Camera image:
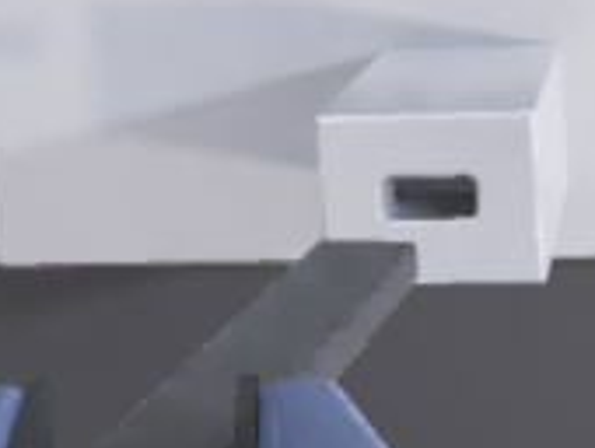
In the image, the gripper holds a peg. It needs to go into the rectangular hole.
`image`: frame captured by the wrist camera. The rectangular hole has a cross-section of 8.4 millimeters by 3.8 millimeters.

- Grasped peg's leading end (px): [367, 261]
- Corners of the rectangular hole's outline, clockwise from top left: [379, 178], [475, 176], [478, 219], [382, 221]
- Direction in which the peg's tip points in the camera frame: [0.27, 0.05, 0.96]
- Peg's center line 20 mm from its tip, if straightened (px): [331, 319]
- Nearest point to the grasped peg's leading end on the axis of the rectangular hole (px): [397, 256]
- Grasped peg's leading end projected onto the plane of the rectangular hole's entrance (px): [402, 203]
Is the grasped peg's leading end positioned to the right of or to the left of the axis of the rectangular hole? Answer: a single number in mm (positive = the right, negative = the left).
-2
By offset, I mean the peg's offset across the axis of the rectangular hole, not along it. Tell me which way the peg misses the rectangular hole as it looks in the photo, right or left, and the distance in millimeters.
Left, 2 millimeters
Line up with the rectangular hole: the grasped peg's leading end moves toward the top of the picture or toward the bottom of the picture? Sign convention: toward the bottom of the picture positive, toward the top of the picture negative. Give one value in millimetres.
0
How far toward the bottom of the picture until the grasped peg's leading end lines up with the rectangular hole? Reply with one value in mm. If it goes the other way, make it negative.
0
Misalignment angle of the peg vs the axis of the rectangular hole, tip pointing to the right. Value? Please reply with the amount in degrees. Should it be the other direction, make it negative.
4
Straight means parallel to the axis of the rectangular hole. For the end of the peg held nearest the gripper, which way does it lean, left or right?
left
